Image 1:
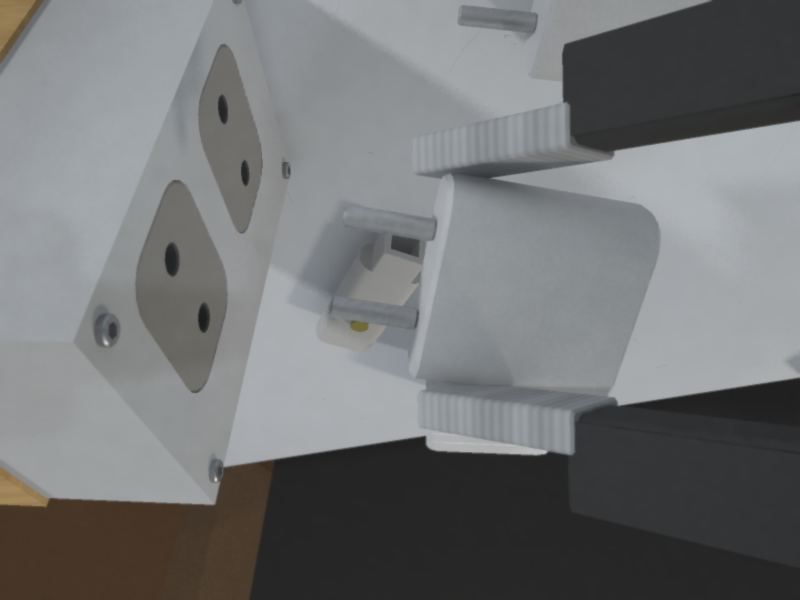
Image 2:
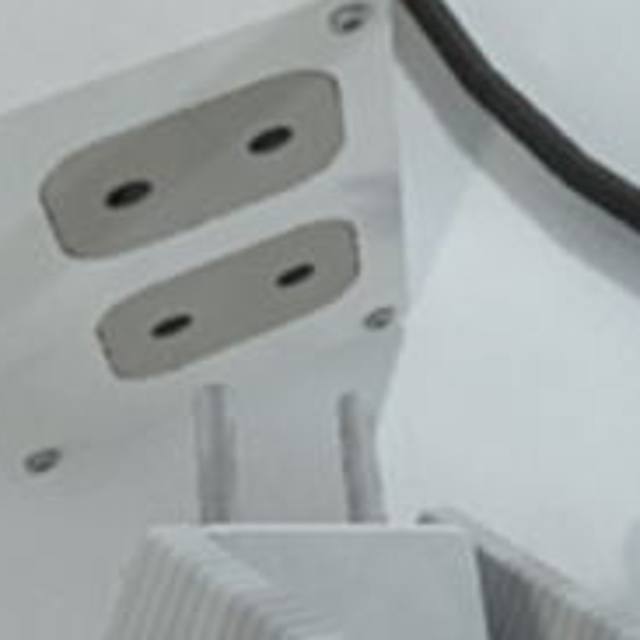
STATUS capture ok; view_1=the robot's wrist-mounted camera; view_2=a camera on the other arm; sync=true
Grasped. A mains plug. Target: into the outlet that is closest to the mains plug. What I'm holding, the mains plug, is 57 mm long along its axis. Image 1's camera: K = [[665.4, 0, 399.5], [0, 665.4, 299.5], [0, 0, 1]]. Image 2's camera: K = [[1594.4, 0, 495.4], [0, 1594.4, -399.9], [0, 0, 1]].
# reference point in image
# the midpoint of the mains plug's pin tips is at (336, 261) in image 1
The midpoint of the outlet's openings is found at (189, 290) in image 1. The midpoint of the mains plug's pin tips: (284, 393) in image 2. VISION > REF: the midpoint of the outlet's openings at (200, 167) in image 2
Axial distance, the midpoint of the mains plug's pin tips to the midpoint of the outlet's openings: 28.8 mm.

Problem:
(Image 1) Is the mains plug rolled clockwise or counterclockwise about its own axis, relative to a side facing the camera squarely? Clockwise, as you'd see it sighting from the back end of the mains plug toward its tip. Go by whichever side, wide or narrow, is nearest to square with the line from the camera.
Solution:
counterclockwise
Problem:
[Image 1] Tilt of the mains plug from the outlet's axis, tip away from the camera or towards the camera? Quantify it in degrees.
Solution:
towards, 10°
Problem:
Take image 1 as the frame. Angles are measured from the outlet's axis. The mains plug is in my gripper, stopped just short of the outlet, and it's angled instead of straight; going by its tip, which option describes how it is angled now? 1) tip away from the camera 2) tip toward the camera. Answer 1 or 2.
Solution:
2
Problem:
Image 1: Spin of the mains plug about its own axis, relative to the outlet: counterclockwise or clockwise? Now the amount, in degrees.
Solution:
clockwise, 31°
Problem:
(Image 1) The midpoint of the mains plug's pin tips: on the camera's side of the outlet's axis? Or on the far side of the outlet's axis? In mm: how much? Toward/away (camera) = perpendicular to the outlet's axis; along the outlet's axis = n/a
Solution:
far side, 2 mm
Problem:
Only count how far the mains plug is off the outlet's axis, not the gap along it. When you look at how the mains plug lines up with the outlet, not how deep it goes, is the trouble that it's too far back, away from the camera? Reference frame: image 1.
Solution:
Yes
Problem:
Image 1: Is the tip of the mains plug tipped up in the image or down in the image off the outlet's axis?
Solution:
up
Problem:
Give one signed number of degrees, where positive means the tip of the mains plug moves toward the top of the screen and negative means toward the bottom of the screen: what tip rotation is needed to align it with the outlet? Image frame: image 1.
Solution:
-8
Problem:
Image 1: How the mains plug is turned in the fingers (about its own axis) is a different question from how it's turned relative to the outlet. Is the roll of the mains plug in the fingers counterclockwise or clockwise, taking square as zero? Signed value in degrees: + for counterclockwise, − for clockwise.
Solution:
+22
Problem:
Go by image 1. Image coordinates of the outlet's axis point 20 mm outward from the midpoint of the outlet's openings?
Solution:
(289, 291)
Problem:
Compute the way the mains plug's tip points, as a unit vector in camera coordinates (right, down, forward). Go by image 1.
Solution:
[-0.98, -0.15, -0.08]
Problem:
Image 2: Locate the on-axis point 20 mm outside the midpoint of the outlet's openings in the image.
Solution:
(245, 311)
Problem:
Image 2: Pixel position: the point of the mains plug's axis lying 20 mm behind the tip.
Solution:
(299, 577)
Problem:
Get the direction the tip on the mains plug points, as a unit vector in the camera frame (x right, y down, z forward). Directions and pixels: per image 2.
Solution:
[-0.18, -0.68, 0.71]
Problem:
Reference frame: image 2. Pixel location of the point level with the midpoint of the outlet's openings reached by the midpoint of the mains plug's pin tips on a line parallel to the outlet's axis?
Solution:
(218, 183)
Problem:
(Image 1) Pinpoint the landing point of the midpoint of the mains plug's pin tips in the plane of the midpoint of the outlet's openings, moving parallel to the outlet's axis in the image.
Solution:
(193, 261)
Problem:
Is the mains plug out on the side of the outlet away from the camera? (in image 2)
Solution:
Yes
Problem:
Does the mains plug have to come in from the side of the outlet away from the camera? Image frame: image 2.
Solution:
Yes
